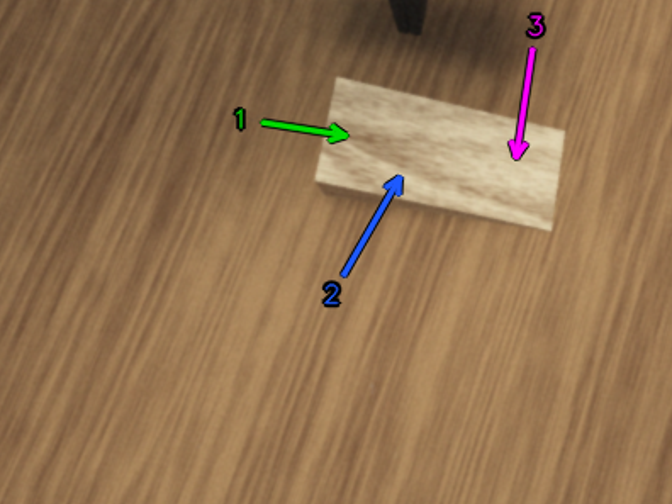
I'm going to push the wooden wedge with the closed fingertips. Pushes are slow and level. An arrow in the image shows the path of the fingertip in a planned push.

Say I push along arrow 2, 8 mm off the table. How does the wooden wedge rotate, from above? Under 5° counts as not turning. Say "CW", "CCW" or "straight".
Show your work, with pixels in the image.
The push goes from [344, 274] to [399, 178].
In the image, it goes mostly up.
The center of mass is at [414, 153].
The push's line passes through the center of mass.
Pushing up, through the center of mass, slides it with almost no turn.
Answer: straight
